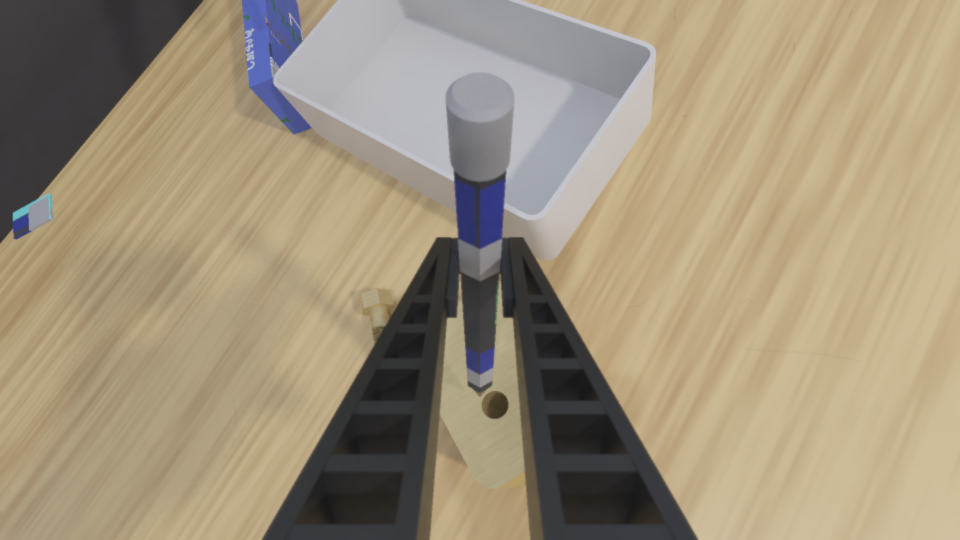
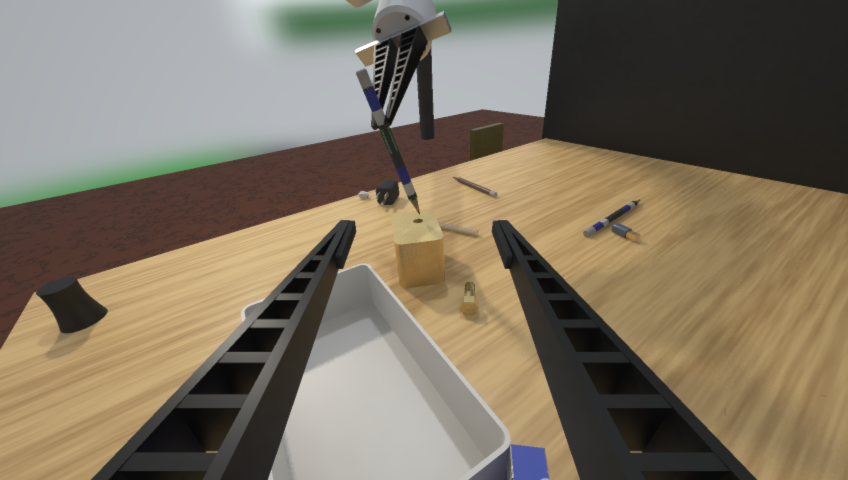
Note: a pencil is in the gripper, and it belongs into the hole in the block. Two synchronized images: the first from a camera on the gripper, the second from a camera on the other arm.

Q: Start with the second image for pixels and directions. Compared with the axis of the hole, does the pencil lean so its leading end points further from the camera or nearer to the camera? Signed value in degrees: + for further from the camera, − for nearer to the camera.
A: 1
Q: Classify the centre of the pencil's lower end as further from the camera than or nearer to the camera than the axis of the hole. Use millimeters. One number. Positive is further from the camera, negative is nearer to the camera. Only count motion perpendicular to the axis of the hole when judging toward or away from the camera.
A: -3.6
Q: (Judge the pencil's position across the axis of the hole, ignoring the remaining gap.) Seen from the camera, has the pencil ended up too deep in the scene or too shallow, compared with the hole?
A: Too shallow
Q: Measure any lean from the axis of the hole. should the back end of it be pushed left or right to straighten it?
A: right
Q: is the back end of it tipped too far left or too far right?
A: left
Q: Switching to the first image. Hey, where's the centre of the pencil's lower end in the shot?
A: x=479, y=395
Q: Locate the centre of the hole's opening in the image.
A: x=495, y=404
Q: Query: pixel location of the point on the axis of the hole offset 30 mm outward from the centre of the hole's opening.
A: x=475, y=393
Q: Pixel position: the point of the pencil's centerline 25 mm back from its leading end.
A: x=479, y=373
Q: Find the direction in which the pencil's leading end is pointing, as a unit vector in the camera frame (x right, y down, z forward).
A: [0.00, 0.50, 0.87]
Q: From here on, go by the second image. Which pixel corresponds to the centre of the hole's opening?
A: x=418, y=220
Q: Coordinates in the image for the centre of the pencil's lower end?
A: x=419, y=214
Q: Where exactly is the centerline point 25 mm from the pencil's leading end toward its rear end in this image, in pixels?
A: x=411, y=193
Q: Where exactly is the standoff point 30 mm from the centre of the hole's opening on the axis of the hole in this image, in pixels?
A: x=415, y=195
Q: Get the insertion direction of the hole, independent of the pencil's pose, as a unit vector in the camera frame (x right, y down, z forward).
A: [0.06, 0.86, 0.51]
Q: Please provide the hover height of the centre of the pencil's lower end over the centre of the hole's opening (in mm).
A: 9.8
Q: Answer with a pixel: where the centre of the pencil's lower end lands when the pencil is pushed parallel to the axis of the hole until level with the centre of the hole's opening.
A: x=420, y=222
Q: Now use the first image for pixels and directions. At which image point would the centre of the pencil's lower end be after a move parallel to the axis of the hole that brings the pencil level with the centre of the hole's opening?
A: x=486, y=399
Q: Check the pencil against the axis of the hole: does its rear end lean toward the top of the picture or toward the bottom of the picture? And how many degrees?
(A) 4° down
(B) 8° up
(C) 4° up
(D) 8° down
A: B
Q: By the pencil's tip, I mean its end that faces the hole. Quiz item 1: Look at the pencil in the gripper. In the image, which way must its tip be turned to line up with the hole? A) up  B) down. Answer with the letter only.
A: A
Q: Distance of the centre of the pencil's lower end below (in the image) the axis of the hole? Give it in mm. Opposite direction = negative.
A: -2.3
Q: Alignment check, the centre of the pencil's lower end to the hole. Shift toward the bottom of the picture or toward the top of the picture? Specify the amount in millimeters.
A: 2.3 mm down
